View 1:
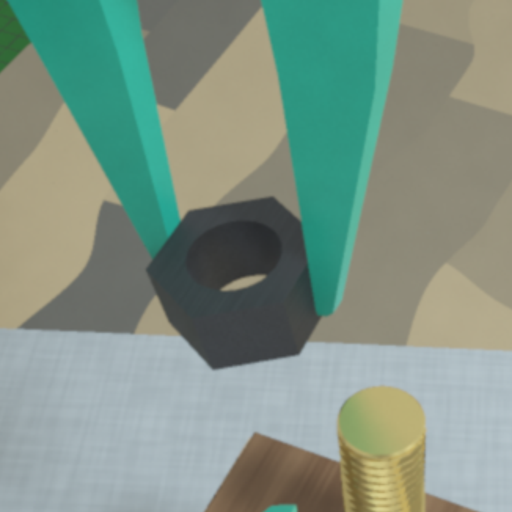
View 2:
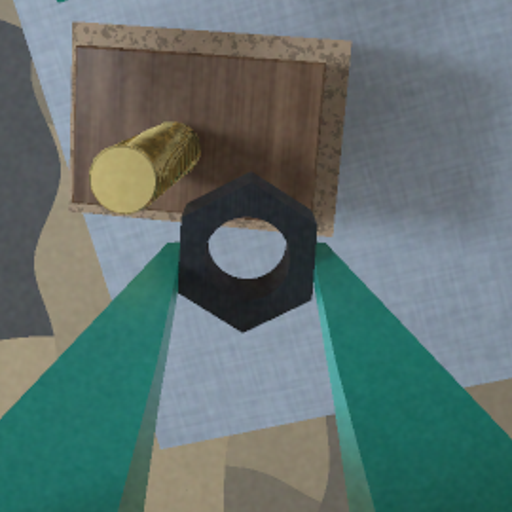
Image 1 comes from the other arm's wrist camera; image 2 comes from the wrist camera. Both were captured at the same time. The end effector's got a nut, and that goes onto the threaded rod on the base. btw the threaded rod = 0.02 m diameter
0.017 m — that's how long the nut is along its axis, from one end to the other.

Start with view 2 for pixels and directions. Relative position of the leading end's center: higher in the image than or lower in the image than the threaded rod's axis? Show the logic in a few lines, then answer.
Leading end at (247, 241), threaded rod at (122, 180)
Gap along the axis ≈ 7.8 mm
Pushed straight on, it lands at (250, 233)
Its miss has a component of 49.9 px toward the bottom of the picture
Scale that way ≈ 3.6 px/mm
Offset = 49.9 / 3.6 = 13.9 mm
Final answer: lower

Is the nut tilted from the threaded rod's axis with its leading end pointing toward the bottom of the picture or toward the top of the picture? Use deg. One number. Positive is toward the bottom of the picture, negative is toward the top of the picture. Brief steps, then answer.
Leading end at (247, 241)
10 mm back along its center line: (247, 251)
If it were straight, that would be at (242, 251)
The difference has a component of 0.4 px toward the top of the picture
At about 3.92 px/mm, that's 0.4 / 3.92 = 0.1 mm
Its back end leans asin(0.1 / 10) = 1° that way, so its leading end points toward the bottom of the picture
Final answer: +1

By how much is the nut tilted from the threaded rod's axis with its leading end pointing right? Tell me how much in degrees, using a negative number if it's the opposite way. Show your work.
Leading end at (247, 241)
10 mm back along its center line: (247, 251)
If it were straight, that would be at (242, 251)
The difference has a component of 4.8 px right
At about 4.04 px/mm, that's 4.8 / 4.04 = 1.2 mm
Its back end leans asin(1.2 / 10) = 7° that way, so its leading end points left
Final answer: -7
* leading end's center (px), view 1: (252, 309)
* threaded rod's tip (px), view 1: (381, 419)
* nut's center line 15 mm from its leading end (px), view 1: (236, 261)
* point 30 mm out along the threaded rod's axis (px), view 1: (378, 331)
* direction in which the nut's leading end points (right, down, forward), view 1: [0.06, 0.59, 0.81]
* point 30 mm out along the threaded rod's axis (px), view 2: (85, 203)
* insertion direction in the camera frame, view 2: [0.12, -0.19, 0.97]
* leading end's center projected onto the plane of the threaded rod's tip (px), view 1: (256, 331)
